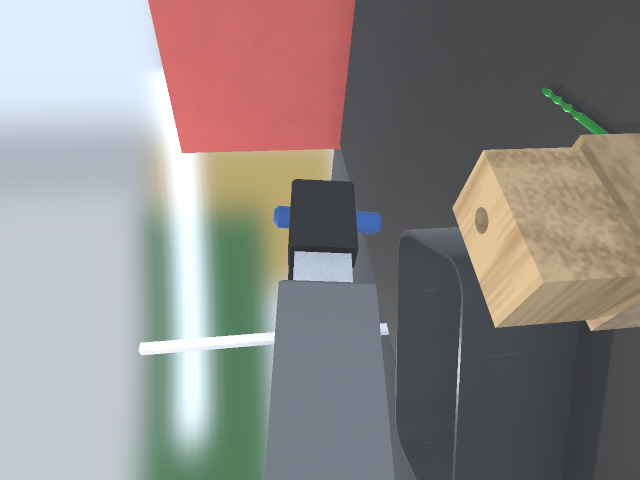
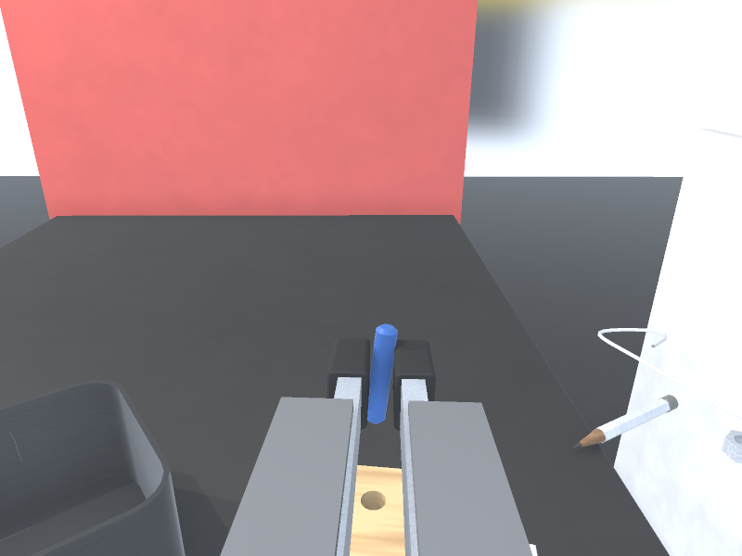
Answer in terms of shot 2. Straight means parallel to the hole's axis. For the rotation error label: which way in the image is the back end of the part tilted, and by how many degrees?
Right, 6°
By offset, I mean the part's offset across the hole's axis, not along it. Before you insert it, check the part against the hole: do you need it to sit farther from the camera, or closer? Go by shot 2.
Closer
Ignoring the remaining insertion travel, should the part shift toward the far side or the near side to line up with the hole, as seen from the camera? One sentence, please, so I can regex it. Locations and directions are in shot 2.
It should shift toward the near side.
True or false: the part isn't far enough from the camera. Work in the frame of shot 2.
False
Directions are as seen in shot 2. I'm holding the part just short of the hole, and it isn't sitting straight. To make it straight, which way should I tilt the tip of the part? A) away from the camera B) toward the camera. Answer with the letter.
A
